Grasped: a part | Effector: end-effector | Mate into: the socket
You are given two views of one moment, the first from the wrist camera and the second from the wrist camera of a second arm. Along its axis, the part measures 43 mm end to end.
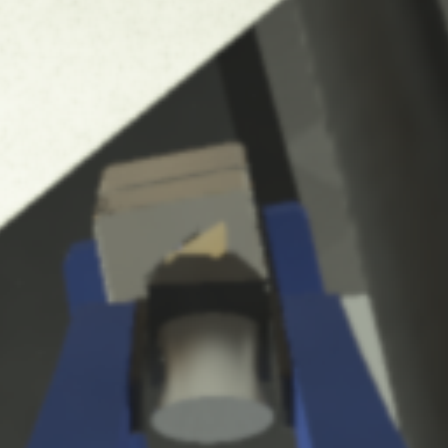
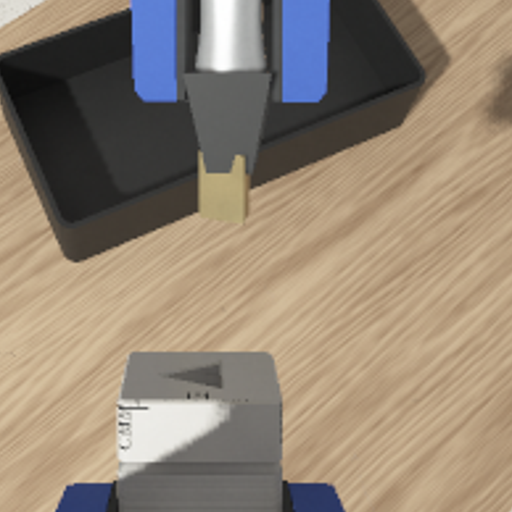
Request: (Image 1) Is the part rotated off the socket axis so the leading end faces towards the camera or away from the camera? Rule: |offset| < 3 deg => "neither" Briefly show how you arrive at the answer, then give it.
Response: Leading end at x=205, y=253
30 mm back along its center line: x=210, y=359
If it were straight, that would be at x=210, y=359
The difference has a component of 0.0 px away from the camera
At about 9.19 px/mm, that's 0.0 / 9.19 = 0.0 mm
Its rear end leans asin(0.0 / 30) = 0° that way
=> neither
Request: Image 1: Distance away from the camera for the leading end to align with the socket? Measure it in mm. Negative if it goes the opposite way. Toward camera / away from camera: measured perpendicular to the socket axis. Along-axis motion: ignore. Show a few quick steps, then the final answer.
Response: Image 1: leading end at x=205, y=253, socket at x=183, y=271
Image 2: leading end at x=231, y=218, socket at x=200, y=374
Let g be the gap along the axis, d the offset away from image 1's camera, and s the offset to the right in image 1
s ≈ 3.1 mm
In image 1 it looks -2.1 mm out along the axis: 0.37 g + 0.93 d - 0.02 s = -2.1
In image 2 it looks 23.9 mm out along the axis: 0.94 g - 0.34 d - 0.06 s = 23.9
Solving: g = 21.7 mm, d = -10.8 mm
=> 10.8
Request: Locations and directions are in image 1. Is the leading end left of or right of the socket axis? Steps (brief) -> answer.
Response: Leading end at x=205, y=253, socket at x=183, y=271
Gap along the axis ≈ 21.7 mm
Pushed straight in, it lands at x=203, y=197
Its miss has a component of 21.0 px right
Scale that way ≈ 6.83 px/mm
Offset = 21.0 / 6.83 = 3.1 mm
=> Right
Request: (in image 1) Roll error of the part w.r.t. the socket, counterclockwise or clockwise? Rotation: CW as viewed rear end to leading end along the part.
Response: Clockwise
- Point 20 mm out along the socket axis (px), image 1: x=183, y=330
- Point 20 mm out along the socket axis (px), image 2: x=200, y=243
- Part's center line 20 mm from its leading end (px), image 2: x=231, y=93
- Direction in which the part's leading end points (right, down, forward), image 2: [0.00, 1.00, 0.05]
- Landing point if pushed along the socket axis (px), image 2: x=230, y=351
